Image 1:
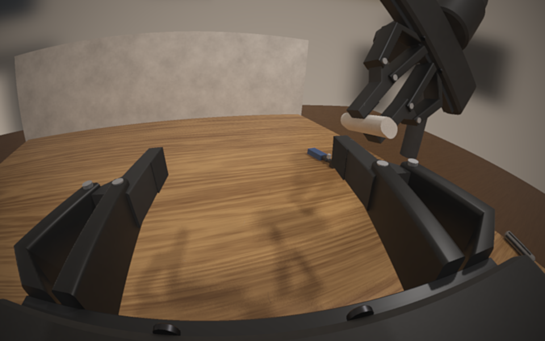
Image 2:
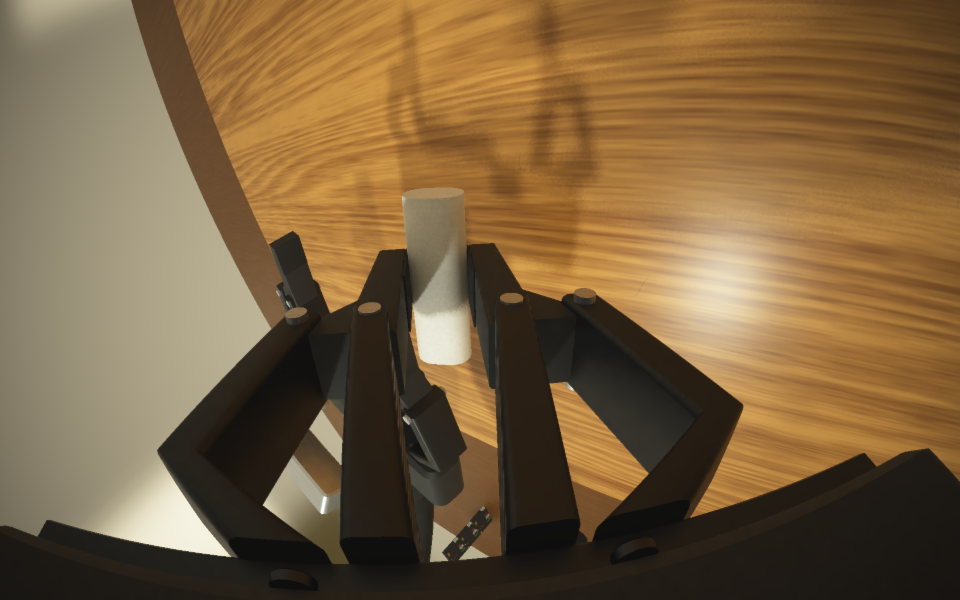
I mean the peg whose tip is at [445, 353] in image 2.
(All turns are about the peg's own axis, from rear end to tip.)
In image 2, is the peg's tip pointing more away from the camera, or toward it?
Away
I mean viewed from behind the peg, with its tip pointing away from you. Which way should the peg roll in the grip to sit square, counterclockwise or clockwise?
Counterclockwise
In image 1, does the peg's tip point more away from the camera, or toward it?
Toward
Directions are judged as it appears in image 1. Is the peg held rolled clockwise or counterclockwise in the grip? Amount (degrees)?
13° counterclockwise
